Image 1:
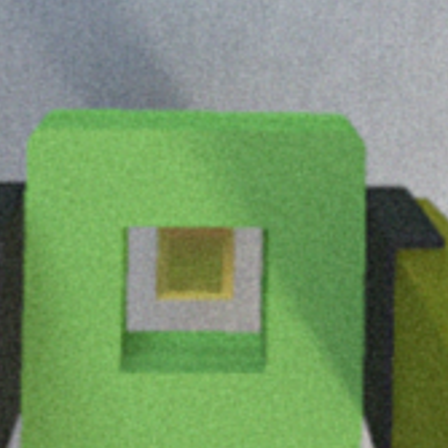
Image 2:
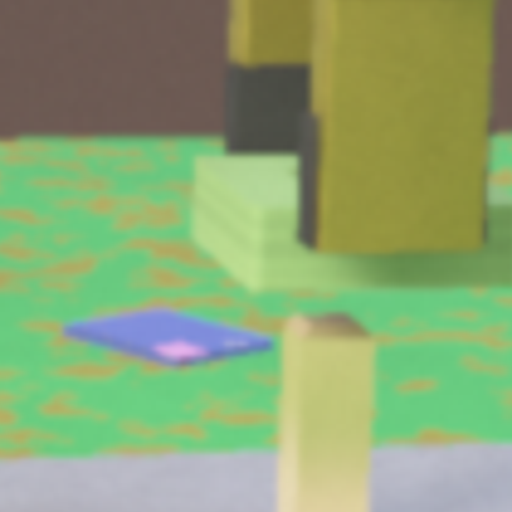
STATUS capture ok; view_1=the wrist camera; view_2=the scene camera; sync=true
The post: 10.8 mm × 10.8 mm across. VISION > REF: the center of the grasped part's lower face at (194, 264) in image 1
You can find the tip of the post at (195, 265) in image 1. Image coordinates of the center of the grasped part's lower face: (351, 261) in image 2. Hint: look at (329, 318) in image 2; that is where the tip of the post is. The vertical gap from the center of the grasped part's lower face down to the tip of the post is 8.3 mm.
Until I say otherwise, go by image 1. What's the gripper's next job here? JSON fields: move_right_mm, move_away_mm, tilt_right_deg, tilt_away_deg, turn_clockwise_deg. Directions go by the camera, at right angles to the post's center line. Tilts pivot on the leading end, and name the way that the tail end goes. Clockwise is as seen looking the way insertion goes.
{"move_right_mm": 0.1, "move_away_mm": 3.0, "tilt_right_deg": 0, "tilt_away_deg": 0, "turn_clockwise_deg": 0}
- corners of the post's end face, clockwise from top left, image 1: (168, 237), (223, 237), (222, 292), (167, 292)
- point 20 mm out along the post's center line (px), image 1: (194, 324)
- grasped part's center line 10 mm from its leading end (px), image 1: (194, 293)
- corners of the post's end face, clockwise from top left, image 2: (298, 313), (348, 312), (361, 324), (311, 325)
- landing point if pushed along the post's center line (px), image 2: (349, 318)
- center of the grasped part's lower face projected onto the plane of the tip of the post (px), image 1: (195, 243)
